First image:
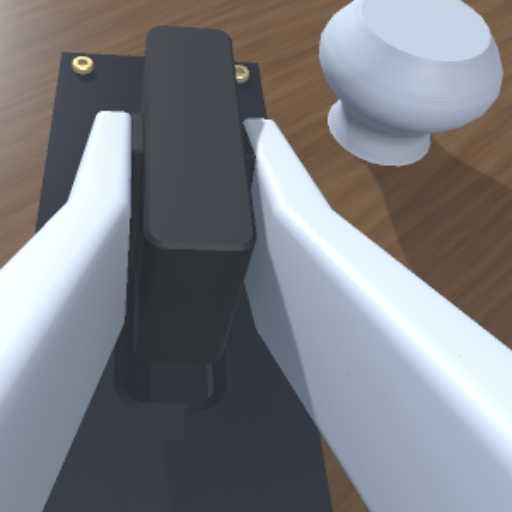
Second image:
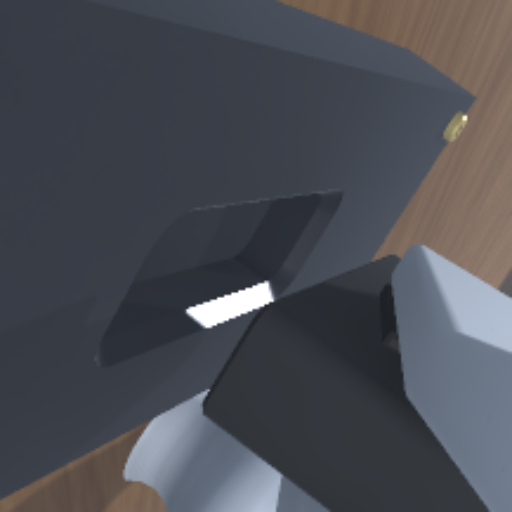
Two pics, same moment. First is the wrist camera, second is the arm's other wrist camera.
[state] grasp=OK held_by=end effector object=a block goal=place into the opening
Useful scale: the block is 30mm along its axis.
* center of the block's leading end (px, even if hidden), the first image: (175, 246)
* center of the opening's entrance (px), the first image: (168, 280)
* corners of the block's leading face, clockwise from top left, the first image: (140, 155), (204, 158), (219, 362), (136, 360)
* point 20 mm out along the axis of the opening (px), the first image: (178, 211)
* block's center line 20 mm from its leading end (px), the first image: (187, 168)
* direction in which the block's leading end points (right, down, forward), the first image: [-0.08, 0.67, 0.74]
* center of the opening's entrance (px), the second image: (241, 265)
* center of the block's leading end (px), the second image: (311, 319)
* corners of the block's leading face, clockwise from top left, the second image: (260, 306), (392, 253), (344, 327), (196, 411)
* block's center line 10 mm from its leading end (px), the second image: (381, 371)
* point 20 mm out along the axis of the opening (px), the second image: (380, 368)
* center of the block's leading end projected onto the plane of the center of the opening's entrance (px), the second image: (240, 266)
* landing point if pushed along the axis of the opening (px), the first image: (170, 279)

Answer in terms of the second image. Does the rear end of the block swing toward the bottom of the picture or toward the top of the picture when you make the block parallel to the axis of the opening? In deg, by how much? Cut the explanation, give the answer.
0°

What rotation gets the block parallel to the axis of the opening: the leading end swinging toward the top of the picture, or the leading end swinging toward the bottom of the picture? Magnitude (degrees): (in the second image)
0°

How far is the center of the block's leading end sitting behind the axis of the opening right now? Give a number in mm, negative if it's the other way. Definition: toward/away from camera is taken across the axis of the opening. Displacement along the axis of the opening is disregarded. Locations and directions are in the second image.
0

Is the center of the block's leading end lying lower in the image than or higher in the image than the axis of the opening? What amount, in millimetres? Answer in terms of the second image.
0 mm
